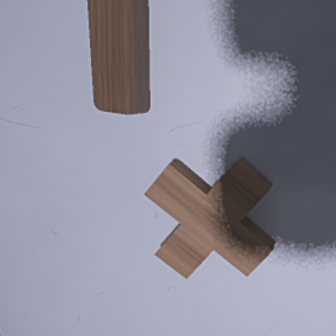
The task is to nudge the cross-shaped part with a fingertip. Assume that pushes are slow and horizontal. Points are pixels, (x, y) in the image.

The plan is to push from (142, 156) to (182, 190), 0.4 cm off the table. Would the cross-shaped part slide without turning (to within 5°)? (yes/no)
yes
